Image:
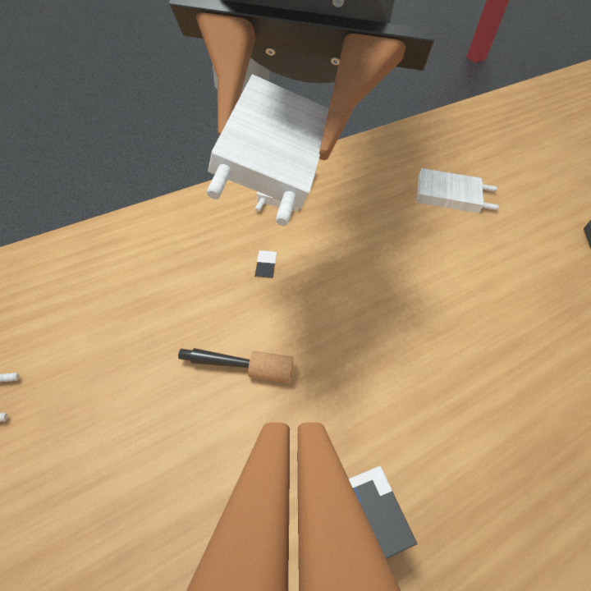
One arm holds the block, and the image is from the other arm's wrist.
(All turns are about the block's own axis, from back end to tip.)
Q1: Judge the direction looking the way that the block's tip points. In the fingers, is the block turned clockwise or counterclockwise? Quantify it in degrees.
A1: counterclockwise, 16.6°

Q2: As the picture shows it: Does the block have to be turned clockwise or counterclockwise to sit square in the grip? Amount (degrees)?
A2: counterclockwise, 16.6°
